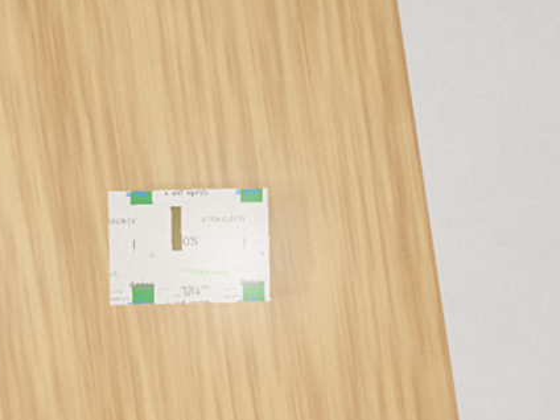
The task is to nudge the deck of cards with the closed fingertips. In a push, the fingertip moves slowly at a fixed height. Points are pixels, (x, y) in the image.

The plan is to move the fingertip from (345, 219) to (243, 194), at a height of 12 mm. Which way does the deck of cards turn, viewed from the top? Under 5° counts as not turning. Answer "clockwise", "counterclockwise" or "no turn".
counterclockwise
